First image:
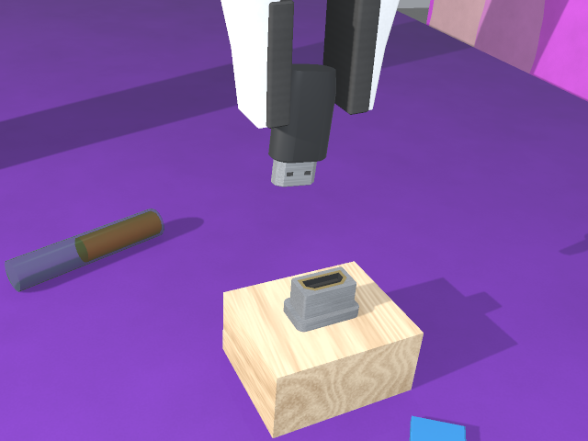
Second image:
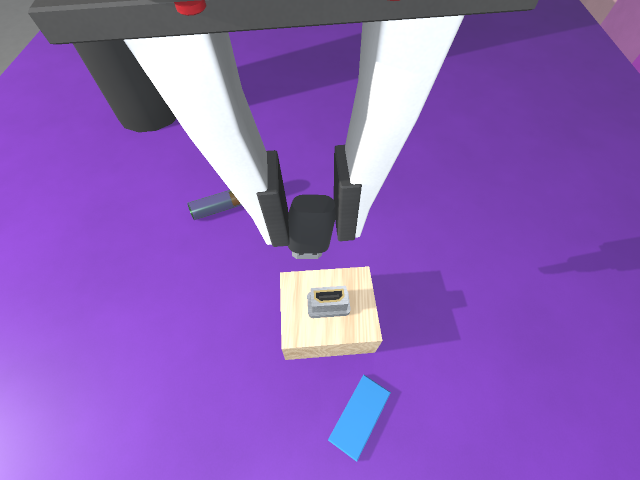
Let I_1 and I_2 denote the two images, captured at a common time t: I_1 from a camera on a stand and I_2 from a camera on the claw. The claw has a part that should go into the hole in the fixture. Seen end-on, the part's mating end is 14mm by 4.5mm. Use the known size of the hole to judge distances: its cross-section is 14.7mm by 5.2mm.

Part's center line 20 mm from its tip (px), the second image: [310, 229]
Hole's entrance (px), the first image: [324, 281]
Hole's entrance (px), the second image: [329, 295]
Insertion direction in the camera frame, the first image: [-0.06, 0.86, 0.51]
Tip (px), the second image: [307, 255]
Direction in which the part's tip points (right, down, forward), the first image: [-0.12, 0.90, 0.42]
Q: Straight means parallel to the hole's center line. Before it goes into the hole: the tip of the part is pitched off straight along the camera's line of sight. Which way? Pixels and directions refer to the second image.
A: Toward the lens
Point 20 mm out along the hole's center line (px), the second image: [330, 280]
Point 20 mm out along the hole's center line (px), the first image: [329, 232]
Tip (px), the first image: [293, 183]
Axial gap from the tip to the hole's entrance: 36.9 mm
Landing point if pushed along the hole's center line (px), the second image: [308, 287]
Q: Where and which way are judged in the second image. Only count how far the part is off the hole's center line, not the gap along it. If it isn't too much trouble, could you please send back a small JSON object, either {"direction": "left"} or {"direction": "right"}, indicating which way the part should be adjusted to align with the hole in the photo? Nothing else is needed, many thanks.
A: {"direction": "right"}
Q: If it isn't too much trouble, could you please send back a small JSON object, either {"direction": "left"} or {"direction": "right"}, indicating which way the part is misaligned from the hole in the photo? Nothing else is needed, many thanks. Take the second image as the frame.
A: {"direction": "left"}
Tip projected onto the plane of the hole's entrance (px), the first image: [286, 278]
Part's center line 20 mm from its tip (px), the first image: [301, 122]
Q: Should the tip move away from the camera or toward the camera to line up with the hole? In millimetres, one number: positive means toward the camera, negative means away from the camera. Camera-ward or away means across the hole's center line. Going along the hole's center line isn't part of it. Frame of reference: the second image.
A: 5.0
